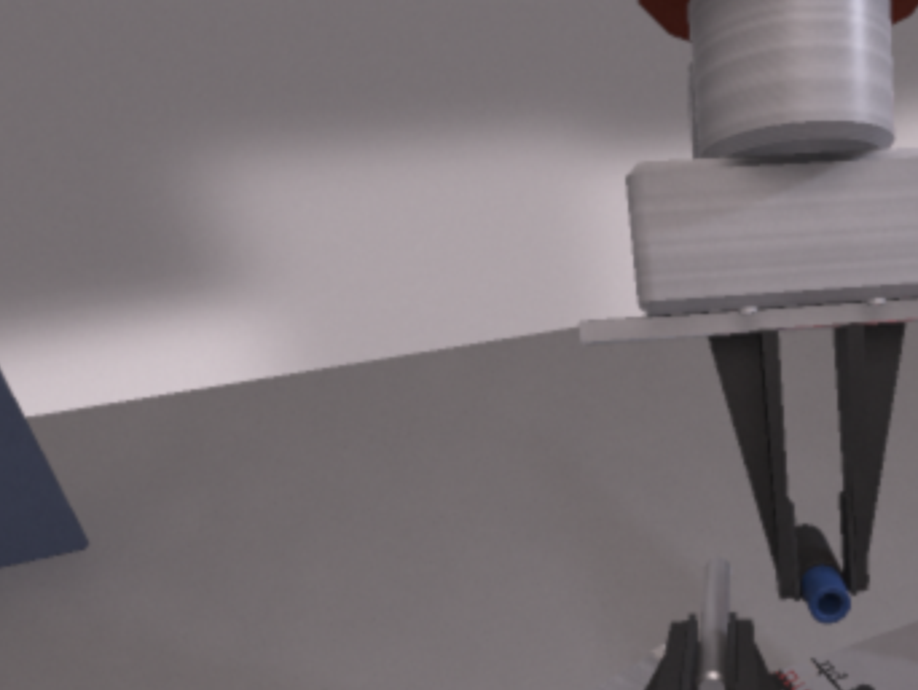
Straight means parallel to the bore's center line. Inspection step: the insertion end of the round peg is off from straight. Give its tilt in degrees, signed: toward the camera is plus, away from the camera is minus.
-3°

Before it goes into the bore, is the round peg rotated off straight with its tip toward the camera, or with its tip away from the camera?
It's rotated with its tip away from the camera.

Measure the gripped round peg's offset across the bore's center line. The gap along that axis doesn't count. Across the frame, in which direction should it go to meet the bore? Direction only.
right

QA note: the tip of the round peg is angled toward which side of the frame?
Right

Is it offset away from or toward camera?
Toward

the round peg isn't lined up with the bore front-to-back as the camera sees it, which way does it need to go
back, away from the camera

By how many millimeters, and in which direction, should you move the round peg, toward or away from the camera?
22.5 mm away from the camera
